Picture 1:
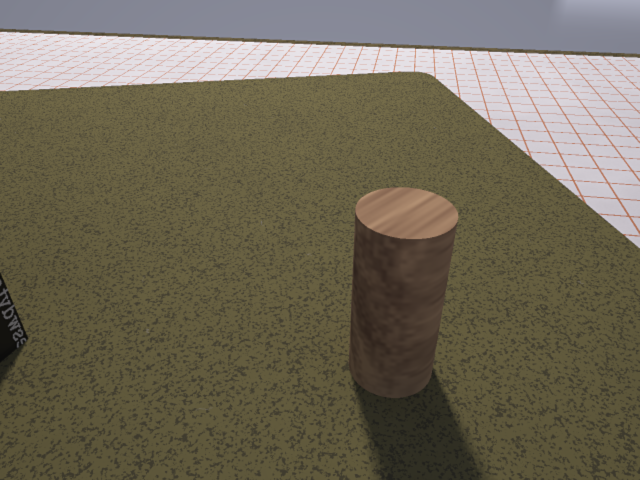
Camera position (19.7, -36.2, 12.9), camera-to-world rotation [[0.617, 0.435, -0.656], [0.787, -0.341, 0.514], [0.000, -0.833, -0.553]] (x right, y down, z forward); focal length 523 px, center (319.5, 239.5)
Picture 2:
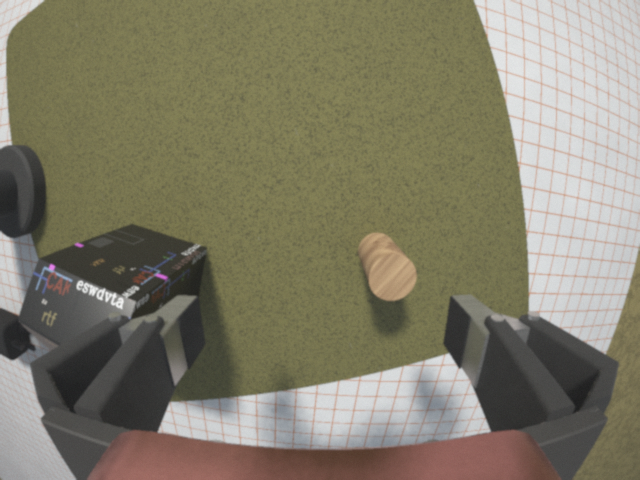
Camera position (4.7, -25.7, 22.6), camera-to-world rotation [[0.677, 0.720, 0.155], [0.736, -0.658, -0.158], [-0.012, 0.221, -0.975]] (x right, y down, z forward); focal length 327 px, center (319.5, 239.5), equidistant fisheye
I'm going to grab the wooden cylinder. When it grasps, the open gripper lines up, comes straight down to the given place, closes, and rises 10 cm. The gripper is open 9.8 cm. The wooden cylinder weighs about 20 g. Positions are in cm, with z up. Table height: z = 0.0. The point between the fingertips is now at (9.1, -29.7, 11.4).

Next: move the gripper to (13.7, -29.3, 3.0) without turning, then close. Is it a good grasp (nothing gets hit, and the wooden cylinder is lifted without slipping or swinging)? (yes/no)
no

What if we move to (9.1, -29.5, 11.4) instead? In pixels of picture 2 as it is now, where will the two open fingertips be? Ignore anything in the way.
(204, 319) and (448, 318)

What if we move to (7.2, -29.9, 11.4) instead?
(166, 291) and (415, 293)

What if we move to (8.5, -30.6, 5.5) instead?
(219, 277) and (391, 278)

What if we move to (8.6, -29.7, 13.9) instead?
(168, 342) and (462, 343)

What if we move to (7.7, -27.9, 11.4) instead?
(203, 268) and (461, 267)

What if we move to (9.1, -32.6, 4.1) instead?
(213, 295) and (368, 297)

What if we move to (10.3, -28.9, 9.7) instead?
(244, 313) and (459, 309)

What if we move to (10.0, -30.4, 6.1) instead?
(237, 298) and (412, 297)
